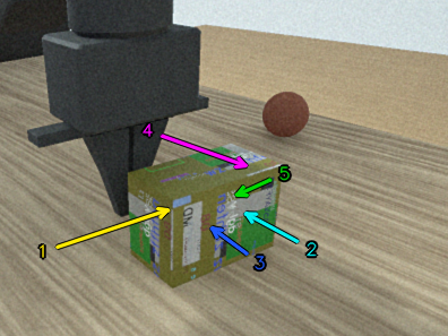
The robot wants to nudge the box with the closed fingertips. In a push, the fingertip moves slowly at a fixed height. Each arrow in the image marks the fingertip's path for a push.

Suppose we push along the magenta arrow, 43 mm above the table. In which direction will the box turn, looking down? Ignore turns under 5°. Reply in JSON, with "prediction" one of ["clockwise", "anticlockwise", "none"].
{"prediction": "clockwise"}
